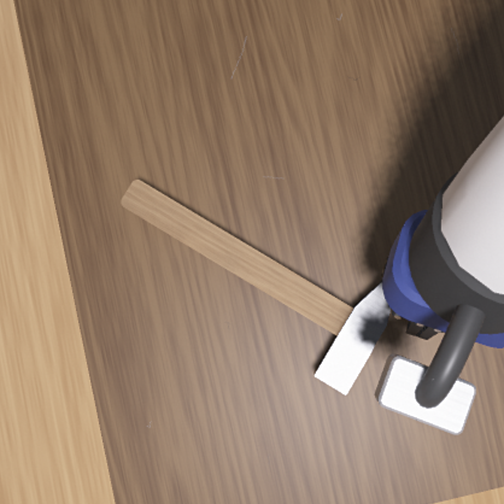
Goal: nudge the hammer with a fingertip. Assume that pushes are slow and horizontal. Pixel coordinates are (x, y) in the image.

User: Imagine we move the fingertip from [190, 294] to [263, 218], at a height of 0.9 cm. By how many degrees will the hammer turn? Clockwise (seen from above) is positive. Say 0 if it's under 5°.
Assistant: 30
